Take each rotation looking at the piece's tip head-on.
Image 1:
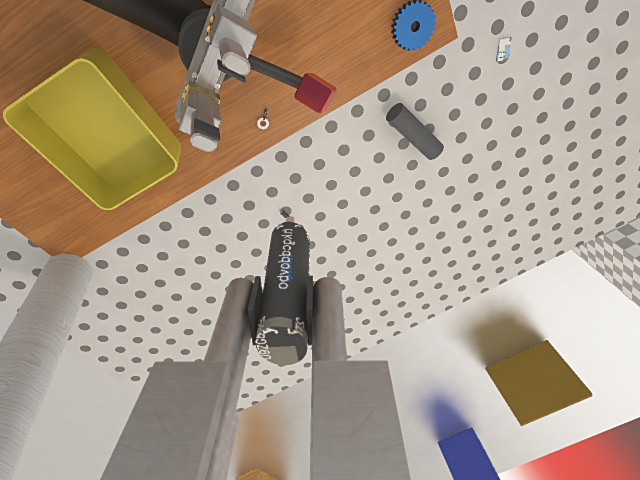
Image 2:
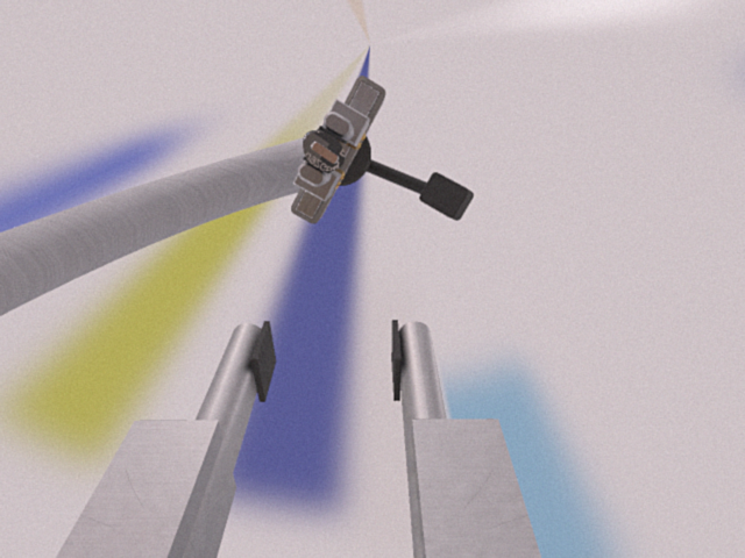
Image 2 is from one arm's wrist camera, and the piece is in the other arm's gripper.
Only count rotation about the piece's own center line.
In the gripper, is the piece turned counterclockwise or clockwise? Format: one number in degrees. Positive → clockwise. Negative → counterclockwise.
4
